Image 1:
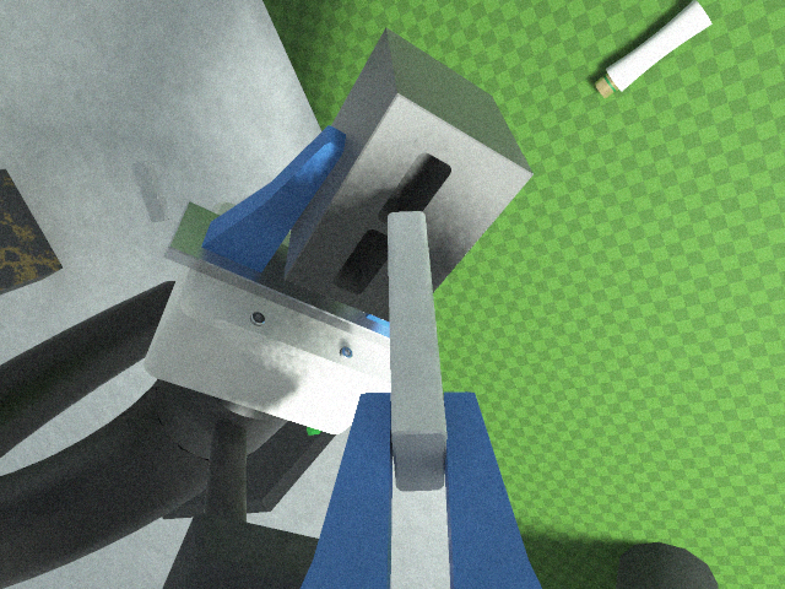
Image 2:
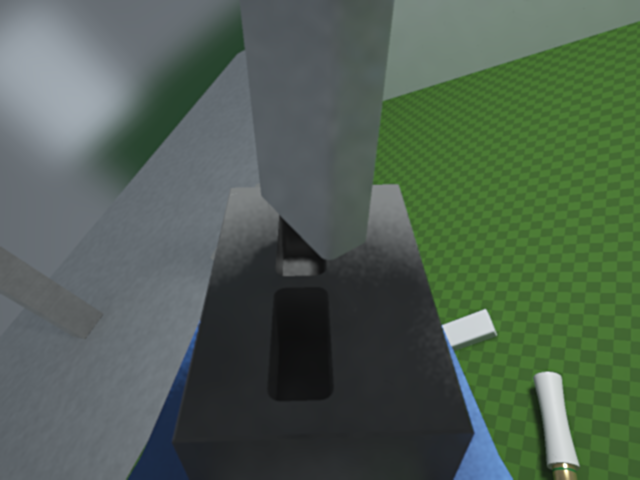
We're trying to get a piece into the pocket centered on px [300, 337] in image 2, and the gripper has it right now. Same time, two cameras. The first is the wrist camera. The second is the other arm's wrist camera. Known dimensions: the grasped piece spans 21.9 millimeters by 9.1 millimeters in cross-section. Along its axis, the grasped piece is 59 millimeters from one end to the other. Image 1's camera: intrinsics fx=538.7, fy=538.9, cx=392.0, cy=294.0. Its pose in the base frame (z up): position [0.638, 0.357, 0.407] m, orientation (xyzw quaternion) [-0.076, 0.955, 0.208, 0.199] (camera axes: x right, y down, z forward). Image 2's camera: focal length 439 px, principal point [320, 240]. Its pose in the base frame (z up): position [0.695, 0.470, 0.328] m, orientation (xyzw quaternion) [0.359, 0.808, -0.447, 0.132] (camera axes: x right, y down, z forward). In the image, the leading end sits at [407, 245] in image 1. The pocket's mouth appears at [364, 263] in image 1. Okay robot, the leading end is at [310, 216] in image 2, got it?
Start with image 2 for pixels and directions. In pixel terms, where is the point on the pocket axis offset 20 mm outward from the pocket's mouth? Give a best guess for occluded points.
[295, 244]
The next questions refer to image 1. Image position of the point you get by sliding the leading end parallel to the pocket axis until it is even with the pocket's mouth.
[403, 220]
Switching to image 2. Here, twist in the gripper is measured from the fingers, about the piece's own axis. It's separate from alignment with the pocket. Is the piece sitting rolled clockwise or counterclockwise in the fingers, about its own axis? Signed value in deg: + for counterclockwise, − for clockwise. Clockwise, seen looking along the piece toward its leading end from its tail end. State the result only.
0
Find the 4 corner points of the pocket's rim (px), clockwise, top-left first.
[274, 288], [327, 286], [334, 399], [266, 401]
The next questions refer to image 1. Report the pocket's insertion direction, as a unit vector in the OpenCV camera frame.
[-0.06, -0.65, 0.76]
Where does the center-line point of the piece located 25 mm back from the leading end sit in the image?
[411, 319]
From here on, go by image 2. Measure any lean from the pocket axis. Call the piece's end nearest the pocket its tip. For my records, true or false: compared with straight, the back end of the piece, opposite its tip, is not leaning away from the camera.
True
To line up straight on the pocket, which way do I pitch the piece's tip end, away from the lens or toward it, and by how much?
Toward the lens, 5°
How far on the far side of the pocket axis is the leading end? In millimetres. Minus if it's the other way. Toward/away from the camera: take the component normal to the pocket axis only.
18
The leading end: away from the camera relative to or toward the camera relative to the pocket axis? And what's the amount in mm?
18 mm away
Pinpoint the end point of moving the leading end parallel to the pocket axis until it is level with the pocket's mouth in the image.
[311, 263]
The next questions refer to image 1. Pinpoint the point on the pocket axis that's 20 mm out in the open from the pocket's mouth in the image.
[365, 310]
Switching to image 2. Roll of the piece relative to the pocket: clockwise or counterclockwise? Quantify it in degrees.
34° counterclockwise
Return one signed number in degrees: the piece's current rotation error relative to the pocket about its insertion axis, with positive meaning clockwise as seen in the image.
-34
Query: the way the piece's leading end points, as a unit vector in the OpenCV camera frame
[-0.01, 0.71, 0.71]
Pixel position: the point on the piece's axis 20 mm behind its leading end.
[310, 114]
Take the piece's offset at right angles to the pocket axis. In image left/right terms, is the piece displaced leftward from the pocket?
No
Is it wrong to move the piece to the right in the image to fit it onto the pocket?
Yes
